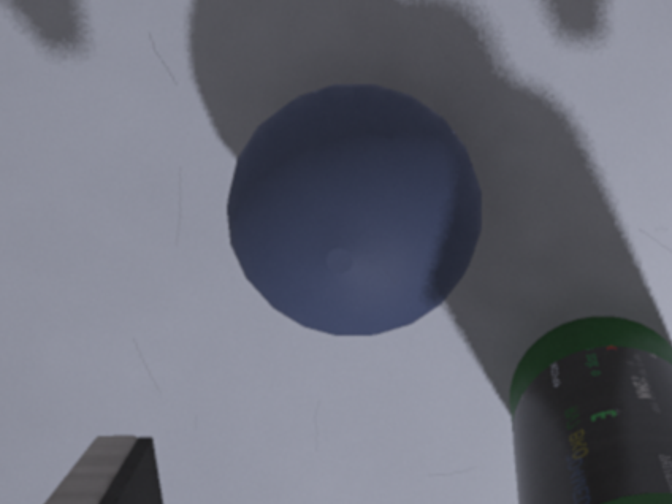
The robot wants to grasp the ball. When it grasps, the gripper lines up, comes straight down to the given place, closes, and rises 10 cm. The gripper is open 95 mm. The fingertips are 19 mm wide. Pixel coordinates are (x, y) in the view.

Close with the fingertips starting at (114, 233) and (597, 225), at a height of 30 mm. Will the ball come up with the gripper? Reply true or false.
true
